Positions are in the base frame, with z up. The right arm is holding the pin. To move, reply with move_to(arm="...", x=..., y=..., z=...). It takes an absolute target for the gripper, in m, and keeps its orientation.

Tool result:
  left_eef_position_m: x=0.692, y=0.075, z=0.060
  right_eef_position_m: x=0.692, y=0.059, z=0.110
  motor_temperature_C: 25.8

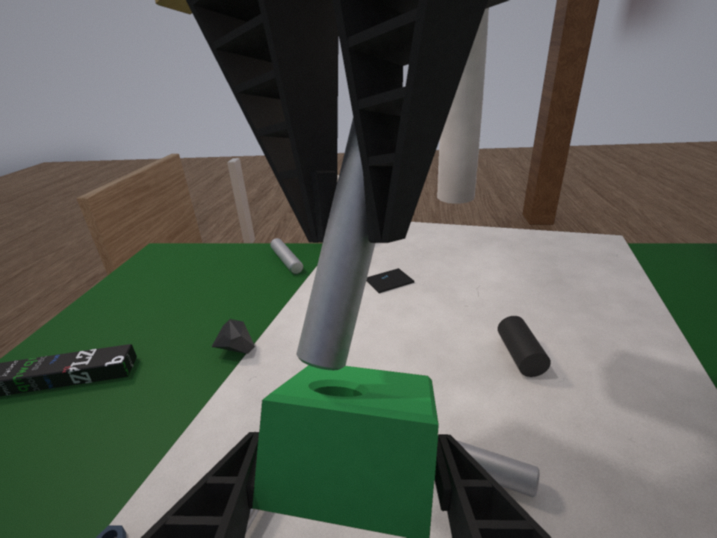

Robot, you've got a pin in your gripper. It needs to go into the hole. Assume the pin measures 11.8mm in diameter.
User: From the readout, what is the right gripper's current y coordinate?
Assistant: 0.059
